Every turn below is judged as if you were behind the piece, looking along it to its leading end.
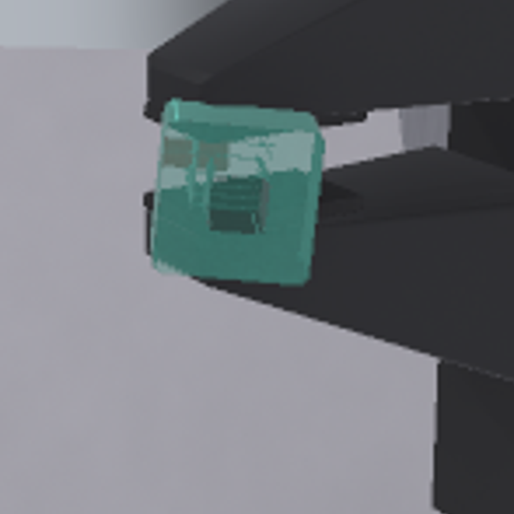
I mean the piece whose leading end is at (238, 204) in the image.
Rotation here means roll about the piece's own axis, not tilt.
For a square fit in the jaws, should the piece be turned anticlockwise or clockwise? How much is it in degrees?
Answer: Clockwise, 5.2 degrees
